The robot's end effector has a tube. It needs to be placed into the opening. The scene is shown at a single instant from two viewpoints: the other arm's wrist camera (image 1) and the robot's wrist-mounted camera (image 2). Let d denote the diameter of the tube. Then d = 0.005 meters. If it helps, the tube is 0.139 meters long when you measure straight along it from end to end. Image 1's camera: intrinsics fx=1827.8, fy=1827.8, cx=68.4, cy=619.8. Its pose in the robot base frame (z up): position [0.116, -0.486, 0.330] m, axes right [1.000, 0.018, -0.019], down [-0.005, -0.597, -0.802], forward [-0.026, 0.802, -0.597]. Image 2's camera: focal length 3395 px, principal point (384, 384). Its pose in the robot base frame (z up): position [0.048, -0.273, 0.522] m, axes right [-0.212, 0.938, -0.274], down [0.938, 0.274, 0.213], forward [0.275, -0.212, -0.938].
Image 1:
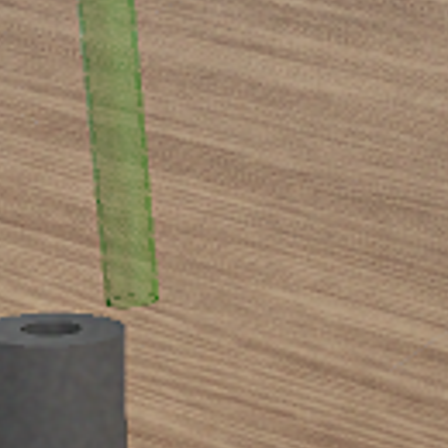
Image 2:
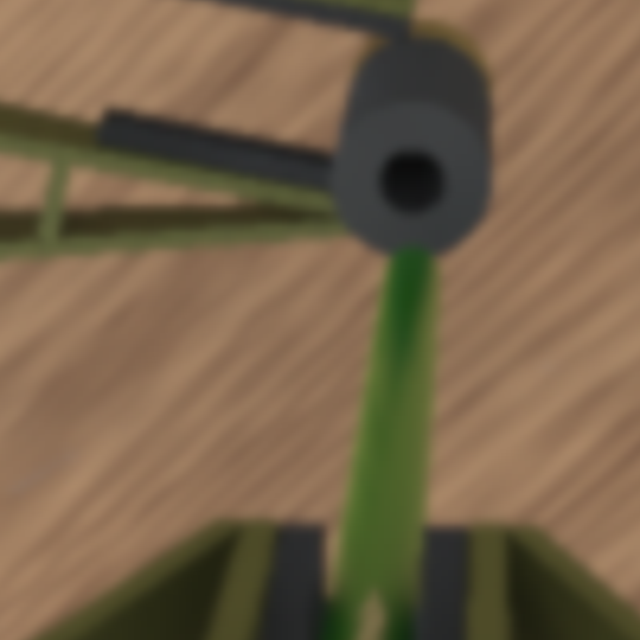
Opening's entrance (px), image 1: (51, 328)
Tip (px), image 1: (132, 301)
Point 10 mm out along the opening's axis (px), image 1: (49, 218)
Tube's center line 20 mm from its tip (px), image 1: (112, 76)
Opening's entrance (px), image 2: (411, 181)
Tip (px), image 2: (413, 275)
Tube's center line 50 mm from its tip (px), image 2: (399, 390)
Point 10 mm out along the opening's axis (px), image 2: (409, 208)
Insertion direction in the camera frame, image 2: [0.03, -0.28, 0.96]
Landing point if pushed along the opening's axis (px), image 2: (413, 269)
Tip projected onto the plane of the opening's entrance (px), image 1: (132, 323)

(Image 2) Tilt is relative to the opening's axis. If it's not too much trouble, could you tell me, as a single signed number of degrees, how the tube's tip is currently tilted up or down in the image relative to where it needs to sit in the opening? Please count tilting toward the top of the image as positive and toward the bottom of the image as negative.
-5°

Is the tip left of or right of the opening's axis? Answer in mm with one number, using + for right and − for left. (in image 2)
0

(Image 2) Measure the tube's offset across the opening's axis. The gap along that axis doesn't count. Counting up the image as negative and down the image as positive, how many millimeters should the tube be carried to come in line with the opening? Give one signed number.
-8 mm

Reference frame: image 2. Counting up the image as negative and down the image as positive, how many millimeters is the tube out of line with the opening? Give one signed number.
+8 mm
